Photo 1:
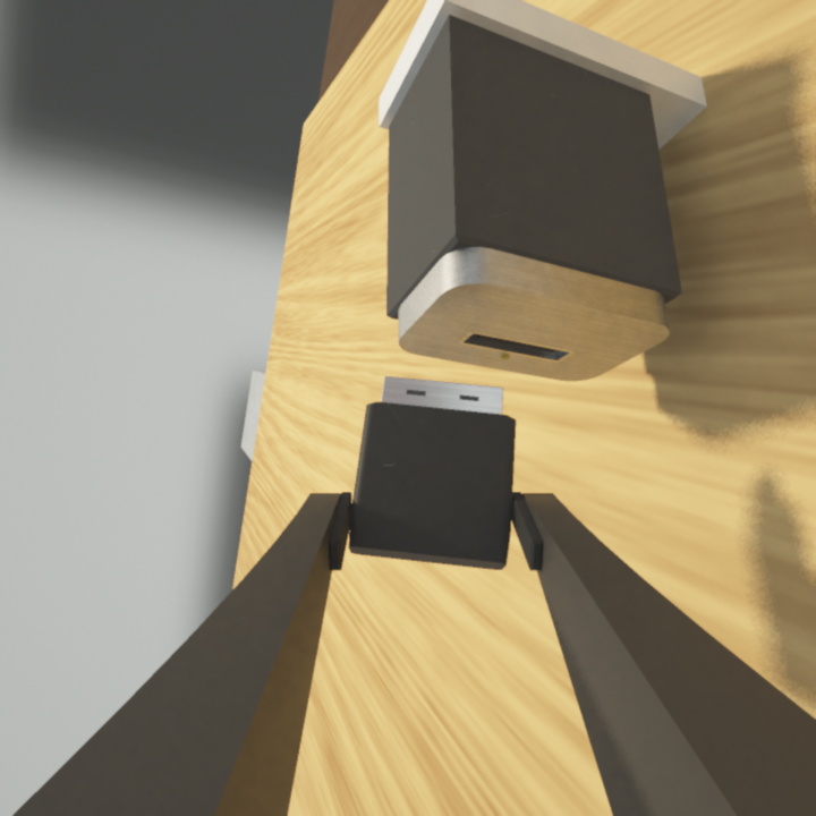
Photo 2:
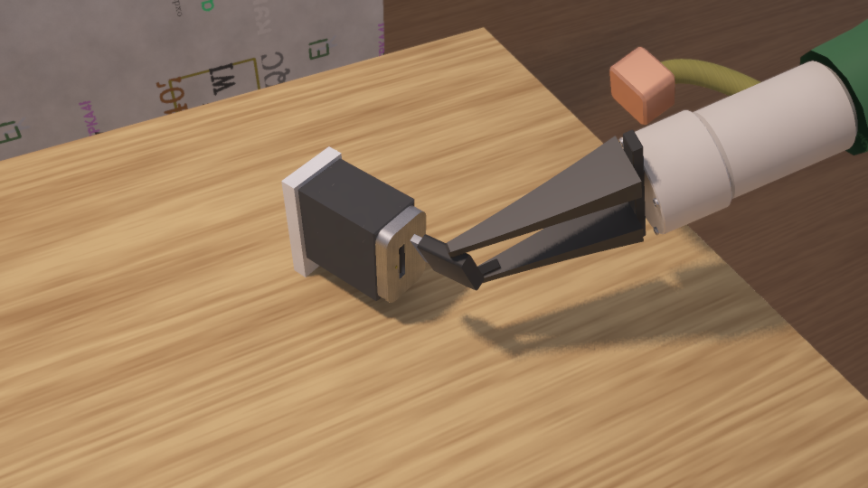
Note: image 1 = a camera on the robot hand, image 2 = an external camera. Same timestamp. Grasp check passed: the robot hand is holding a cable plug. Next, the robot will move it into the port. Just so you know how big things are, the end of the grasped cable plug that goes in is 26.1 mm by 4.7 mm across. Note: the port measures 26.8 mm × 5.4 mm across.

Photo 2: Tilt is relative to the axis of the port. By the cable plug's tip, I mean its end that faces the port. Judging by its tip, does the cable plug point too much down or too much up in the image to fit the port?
down
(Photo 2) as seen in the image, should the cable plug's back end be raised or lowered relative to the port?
it should be lowered.
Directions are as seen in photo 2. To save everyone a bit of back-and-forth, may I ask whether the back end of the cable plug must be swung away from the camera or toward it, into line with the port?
Away
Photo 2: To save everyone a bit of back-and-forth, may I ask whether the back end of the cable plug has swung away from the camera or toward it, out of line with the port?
Toward
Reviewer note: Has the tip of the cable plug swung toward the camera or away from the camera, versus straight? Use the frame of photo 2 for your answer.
The tip has swung 5° away from the camera.
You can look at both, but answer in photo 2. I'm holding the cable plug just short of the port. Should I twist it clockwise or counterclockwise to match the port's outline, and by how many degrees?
Clockwise, 23 degrees.
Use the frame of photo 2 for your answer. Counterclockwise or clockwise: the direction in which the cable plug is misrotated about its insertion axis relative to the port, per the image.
counterclockwise
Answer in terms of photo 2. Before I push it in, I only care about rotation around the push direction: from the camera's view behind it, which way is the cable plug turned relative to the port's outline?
Counterclockwise
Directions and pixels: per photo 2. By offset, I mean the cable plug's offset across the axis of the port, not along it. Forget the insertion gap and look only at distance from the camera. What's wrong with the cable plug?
Too close to the camera.
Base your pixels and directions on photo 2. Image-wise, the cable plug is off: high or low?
High
